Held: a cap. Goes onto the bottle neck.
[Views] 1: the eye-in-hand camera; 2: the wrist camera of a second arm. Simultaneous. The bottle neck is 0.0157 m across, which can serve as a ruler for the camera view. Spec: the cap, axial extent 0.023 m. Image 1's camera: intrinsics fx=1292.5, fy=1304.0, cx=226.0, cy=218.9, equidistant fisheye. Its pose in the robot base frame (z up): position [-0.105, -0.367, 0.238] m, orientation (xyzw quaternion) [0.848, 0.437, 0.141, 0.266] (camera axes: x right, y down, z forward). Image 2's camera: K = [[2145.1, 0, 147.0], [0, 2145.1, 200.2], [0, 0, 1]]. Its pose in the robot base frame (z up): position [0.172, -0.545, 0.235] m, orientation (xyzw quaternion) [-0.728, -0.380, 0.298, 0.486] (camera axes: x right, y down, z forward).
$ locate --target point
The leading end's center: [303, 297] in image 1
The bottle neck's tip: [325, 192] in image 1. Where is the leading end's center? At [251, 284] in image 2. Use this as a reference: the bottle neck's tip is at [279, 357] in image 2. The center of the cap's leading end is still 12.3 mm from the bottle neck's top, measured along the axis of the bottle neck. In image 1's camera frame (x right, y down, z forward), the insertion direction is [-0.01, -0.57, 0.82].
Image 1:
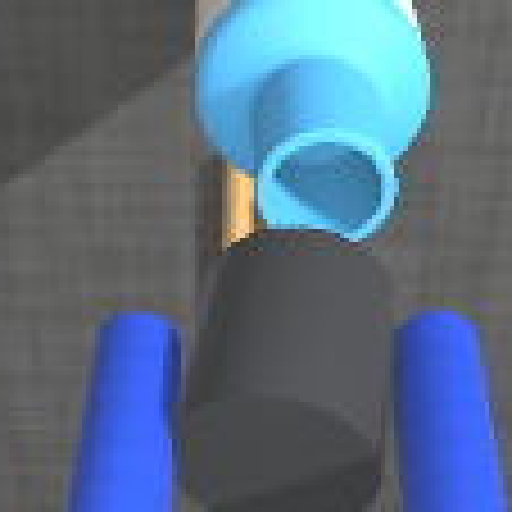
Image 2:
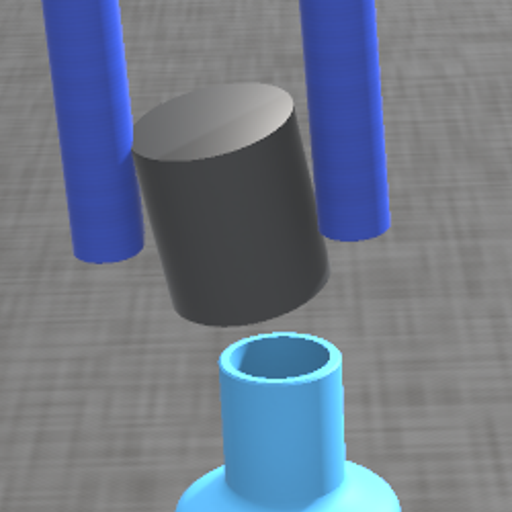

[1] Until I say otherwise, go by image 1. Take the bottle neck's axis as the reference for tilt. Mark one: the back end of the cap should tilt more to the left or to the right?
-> right

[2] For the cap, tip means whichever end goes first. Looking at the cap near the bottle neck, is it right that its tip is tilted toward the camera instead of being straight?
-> Yes

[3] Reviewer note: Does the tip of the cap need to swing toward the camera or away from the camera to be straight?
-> The tip needs to swing 5° away from the camera.

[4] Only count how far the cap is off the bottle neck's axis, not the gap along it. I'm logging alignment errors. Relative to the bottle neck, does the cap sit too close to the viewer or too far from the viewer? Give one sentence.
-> It sits too far from the viewer.

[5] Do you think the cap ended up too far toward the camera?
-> No

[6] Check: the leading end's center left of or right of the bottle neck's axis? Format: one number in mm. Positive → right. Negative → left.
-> -4

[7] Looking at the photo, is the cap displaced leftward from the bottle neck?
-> Yes
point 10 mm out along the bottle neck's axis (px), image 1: [332, 246]
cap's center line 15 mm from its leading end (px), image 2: [224, 178]
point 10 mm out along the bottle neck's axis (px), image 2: [276, 285]
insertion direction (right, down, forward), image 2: [0.06, 0.93, 0.35]
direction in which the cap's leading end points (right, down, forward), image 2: [0.24, 0.87, 0.43]
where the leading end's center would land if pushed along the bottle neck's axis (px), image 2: [255, 374]
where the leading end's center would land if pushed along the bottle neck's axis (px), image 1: [297, 229]
